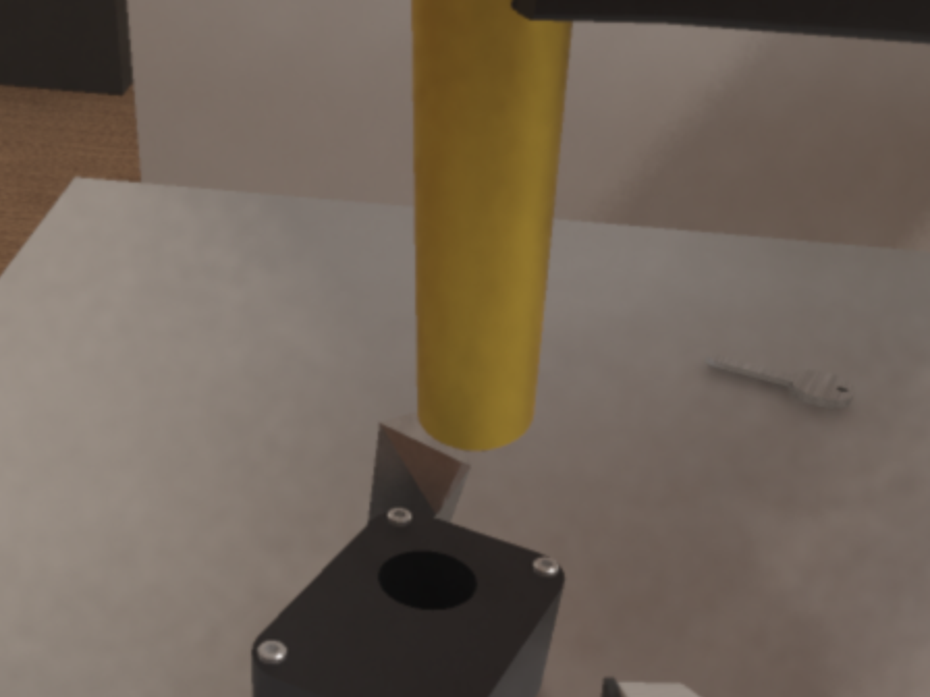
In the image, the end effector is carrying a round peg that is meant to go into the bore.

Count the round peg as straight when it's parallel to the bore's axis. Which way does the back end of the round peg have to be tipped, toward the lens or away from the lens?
Away from the lens

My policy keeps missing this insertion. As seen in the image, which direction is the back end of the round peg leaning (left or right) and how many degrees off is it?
Left, 5 degrees

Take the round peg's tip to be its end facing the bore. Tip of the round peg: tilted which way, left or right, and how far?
5° to the right

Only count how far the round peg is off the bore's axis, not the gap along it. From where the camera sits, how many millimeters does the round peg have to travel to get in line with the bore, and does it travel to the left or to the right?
5.3 mm, to the left

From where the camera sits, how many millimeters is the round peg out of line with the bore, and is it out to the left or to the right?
5.3 mm, to the right

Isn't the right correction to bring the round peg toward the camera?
No

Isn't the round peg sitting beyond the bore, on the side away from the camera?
No

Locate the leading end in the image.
(475, 418)

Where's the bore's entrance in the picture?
(427, 579)

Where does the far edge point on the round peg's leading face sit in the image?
(477, 387)

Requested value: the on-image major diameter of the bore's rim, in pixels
100

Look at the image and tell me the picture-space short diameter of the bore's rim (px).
59

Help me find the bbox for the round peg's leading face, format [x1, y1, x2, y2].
[428, 387, 522, 451]

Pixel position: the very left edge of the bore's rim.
(378, 573)

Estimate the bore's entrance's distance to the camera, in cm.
23.7 cm

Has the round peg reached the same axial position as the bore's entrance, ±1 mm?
No

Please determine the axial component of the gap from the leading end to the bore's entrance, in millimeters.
42.9

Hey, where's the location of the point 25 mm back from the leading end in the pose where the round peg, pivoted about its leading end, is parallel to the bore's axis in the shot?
(494, 283)

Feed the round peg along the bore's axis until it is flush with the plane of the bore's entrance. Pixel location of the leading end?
(449, 604)
